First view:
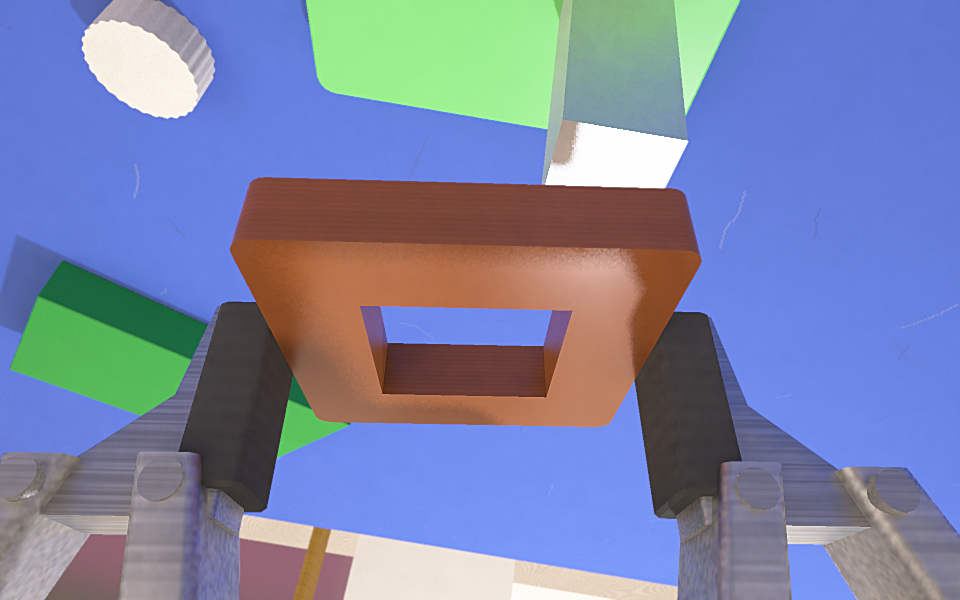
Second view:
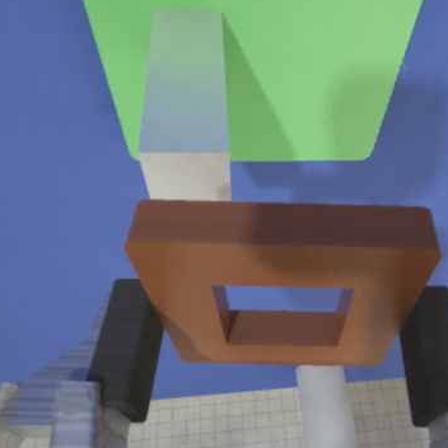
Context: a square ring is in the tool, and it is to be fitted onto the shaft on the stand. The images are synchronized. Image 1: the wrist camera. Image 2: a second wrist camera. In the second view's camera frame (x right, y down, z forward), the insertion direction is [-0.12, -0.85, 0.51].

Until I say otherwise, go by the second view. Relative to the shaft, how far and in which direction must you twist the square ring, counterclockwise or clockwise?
Twist it 4° clockwise.
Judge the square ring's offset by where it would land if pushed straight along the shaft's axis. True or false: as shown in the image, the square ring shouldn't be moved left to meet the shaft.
False
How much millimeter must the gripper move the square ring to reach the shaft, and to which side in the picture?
20 mm to the left
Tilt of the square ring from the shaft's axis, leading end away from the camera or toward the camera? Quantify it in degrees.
Away, 1°
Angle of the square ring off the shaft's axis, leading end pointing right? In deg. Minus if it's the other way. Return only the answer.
7
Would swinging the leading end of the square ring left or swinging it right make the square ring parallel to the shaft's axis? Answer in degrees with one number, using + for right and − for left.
-7
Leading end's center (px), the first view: (466, 302)
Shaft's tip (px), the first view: (607, 176)
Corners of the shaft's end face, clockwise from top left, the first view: (562, 119), (687, 140), (646, 225), (539, 207)
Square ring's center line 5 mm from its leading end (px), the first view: (466, 333)
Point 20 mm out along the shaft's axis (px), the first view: (606, 270)
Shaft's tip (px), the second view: (189, 184)
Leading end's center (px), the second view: (283, 282)
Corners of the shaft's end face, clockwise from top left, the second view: (137, 153), (229, 152), (231, 210), (154, 212)
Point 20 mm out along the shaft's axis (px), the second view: (188, 253)
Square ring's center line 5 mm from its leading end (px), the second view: (283, 303)
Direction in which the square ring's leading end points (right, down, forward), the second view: [0.01, -0.84, 0.55]
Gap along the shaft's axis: 29 mm
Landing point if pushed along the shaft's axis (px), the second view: (270, 180)
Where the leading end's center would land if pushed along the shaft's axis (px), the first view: (491, 161)
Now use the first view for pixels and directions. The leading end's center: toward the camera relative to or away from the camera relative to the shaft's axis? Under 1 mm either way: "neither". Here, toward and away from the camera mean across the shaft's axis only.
Toward
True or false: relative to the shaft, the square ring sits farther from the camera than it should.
False
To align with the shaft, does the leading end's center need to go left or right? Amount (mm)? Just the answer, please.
Right, 19 mm
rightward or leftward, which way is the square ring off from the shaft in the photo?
leftward
